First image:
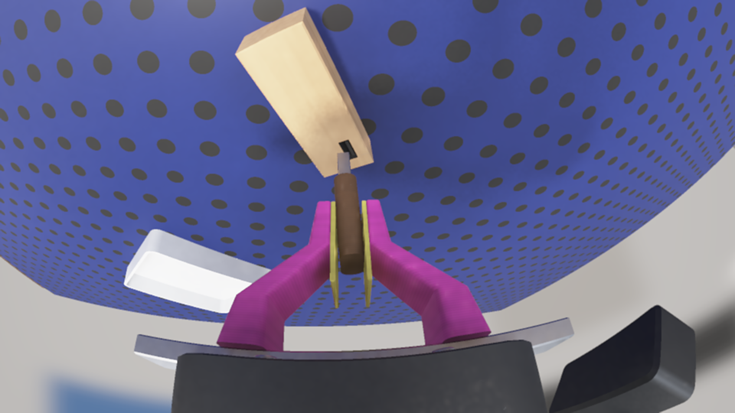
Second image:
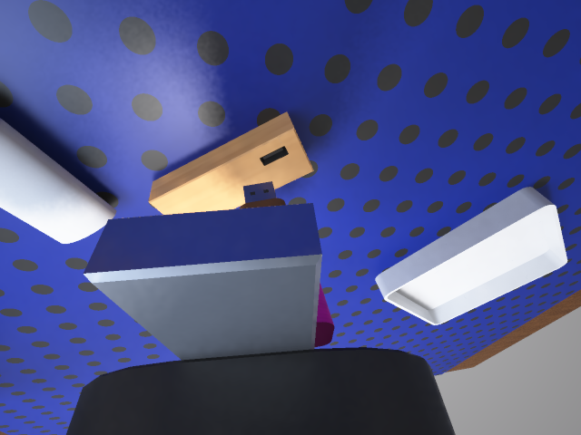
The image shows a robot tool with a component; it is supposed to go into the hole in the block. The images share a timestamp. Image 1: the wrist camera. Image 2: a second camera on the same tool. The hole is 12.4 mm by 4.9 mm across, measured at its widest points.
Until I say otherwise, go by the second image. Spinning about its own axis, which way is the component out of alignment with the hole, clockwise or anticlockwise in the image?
It's out clockwise.
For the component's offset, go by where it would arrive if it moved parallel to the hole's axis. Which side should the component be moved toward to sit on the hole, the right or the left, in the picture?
right
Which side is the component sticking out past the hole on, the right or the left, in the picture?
left
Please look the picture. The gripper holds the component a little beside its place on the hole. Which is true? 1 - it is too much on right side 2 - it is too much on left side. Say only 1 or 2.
2
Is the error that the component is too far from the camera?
Yes
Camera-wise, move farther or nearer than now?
Nearer
